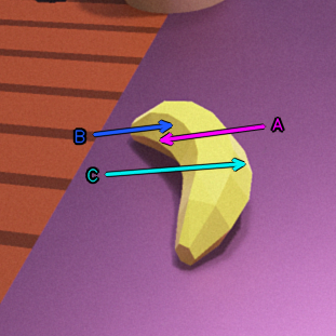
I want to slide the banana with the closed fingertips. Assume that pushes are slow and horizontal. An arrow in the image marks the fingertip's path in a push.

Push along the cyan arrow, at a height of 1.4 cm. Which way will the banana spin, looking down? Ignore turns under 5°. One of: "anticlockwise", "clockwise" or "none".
anticlockwise
